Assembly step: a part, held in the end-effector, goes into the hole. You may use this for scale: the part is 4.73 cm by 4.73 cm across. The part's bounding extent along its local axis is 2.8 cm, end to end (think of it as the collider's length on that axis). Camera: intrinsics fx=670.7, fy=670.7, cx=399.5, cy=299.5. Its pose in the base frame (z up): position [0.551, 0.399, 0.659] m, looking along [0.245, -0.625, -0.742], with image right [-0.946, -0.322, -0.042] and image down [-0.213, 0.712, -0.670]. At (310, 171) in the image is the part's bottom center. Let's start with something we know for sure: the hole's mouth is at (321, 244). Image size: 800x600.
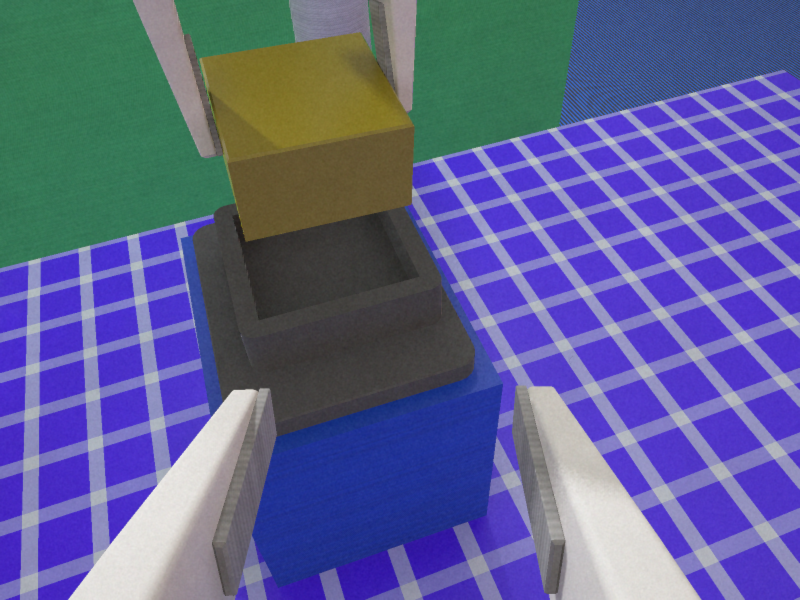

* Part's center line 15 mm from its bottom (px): (305, 129)
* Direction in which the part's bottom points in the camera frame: [-0.01, 0.63, 0.78]
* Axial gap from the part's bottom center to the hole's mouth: 35.9 mm
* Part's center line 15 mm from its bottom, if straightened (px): (303, 128)
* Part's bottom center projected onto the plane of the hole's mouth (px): (325, 257)

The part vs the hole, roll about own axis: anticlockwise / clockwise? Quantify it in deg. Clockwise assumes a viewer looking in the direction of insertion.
0°

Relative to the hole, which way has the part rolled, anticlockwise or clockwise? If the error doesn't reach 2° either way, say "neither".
neither

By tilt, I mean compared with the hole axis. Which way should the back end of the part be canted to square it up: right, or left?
It should be canted left.

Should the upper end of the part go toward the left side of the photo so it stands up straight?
Yes

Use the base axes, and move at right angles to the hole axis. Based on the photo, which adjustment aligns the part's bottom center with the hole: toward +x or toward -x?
+x

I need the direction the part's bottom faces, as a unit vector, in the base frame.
[0.07, -0.03, -1.00]

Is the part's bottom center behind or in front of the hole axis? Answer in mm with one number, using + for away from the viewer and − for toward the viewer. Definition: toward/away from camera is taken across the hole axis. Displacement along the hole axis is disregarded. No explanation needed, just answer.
-6.8

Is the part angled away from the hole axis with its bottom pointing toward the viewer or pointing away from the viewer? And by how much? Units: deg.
4° away

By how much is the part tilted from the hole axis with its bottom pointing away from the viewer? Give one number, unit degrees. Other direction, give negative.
+4

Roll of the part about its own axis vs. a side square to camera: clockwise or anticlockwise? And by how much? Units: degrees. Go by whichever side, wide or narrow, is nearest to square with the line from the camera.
10° anticlockwise
